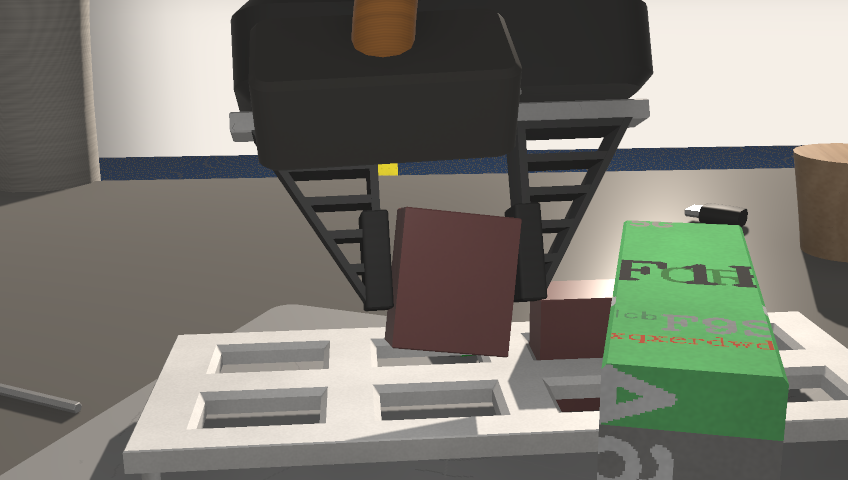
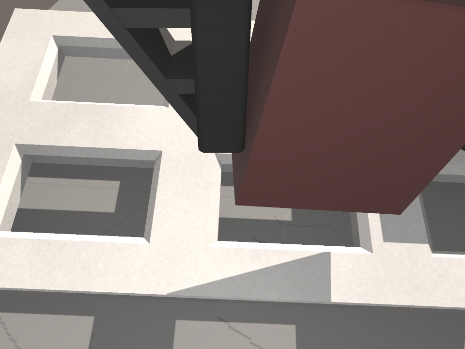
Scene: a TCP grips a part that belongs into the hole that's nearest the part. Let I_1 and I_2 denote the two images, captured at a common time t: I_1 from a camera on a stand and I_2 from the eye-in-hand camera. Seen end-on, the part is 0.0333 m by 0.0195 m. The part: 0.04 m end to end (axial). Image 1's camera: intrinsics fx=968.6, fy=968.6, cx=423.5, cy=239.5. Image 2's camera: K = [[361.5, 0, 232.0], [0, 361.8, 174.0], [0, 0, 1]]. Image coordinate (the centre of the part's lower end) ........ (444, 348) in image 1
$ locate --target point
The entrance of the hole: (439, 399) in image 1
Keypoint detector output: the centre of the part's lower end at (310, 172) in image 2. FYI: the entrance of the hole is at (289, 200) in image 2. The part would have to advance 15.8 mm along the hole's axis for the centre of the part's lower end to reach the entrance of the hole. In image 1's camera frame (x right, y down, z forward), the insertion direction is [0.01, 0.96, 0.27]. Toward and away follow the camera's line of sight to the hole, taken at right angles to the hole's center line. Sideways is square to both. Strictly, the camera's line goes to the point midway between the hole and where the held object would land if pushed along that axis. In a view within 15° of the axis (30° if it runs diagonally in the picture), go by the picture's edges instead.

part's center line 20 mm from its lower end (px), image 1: (451, 280)
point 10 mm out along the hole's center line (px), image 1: (438, 367)
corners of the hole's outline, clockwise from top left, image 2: (221, 160), (354, 166), (363, 245), (217, 238)
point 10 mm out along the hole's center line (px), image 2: (296, 184)
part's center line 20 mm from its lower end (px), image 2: (349, 95)
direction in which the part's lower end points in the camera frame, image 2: [-0.17, 0.64, 0.75]
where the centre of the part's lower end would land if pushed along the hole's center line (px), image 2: (296, 200)
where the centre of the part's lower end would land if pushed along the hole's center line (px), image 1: (445, 398)
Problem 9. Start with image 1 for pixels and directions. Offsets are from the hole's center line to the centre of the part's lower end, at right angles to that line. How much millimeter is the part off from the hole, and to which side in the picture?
1.7 mm to the right
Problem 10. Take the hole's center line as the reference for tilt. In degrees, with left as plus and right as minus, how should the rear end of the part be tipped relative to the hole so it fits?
+6°
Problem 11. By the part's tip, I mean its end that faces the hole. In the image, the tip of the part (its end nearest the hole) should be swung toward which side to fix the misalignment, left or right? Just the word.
right
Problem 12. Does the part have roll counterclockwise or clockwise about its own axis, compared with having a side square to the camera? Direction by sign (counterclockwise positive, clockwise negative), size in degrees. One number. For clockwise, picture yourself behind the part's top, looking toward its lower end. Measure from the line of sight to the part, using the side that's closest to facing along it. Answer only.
10
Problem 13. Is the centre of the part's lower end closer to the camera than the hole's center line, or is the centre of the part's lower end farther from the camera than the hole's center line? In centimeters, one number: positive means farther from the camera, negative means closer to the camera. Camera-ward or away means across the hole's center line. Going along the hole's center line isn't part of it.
0.03
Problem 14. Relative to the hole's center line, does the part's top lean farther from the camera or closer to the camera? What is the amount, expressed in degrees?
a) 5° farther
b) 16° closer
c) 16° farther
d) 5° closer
c
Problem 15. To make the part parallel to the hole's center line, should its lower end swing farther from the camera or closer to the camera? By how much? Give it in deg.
16° farther
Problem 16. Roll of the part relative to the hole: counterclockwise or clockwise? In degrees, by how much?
4° counterclockwise
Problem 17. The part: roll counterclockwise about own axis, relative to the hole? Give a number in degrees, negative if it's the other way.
4
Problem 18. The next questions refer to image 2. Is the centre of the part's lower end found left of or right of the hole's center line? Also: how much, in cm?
0.15 cm right
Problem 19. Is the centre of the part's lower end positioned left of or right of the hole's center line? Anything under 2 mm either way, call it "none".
none
